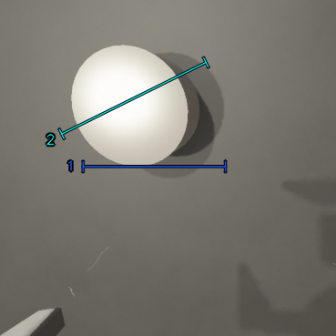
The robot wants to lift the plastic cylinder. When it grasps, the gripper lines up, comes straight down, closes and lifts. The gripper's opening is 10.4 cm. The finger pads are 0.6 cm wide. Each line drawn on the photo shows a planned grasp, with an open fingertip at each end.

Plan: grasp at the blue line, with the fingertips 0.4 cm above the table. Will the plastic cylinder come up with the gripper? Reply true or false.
false
